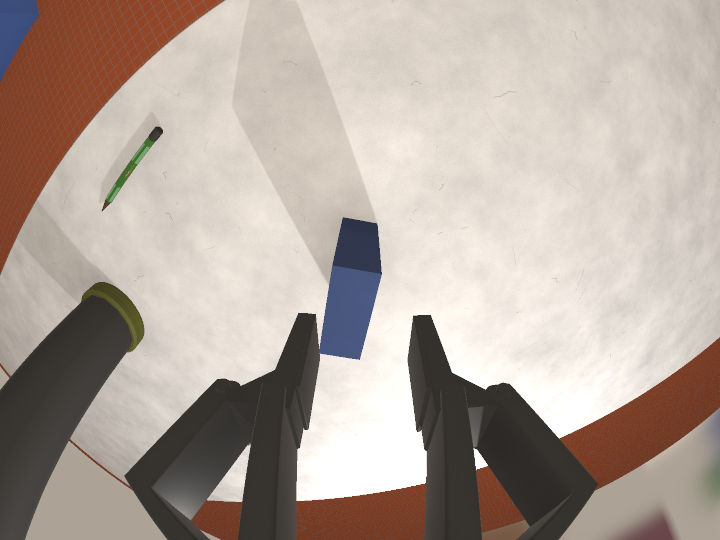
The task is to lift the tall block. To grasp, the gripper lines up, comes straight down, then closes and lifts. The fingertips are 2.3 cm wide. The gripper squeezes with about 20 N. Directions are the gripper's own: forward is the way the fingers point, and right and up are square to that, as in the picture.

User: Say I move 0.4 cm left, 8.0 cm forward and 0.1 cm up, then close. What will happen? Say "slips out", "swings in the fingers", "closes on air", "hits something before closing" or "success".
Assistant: success

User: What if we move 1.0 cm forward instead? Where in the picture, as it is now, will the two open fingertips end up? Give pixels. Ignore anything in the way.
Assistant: [321, 322] and [407, 323]
